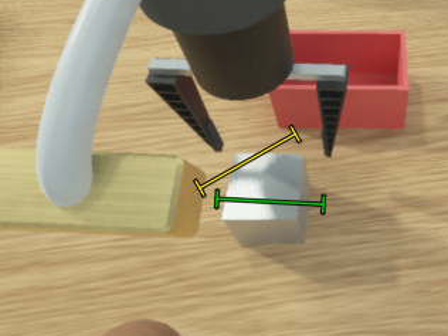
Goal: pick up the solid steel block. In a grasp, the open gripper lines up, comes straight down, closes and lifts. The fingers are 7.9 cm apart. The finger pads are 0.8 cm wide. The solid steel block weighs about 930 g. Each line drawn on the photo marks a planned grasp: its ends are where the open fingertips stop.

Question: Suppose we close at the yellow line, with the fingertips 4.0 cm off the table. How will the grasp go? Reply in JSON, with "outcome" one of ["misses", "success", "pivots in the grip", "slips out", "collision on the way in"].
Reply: {"outcome": "slips out"}
